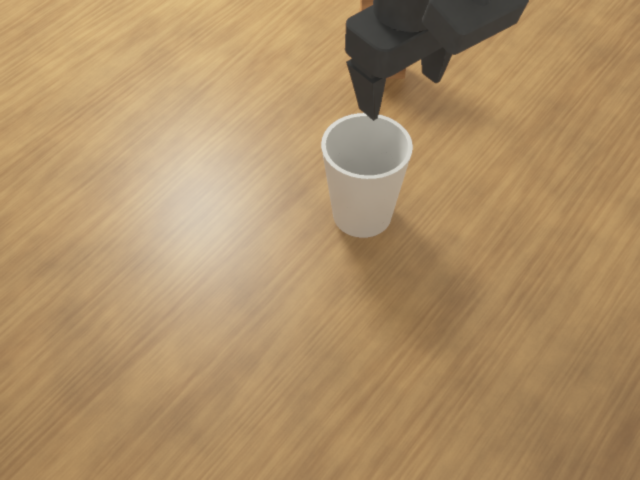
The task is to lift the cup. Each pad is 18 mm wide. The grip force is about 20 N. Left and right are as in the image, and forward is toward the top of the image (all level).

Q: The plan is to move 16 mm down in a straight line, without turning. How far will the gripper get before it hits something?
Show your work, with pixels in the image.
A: Path of the gripper's tip: [400, 95] to [398, 109]
Height above the table: 124 mm to 109 mm
Nothing is in the way.
Answer: All the way
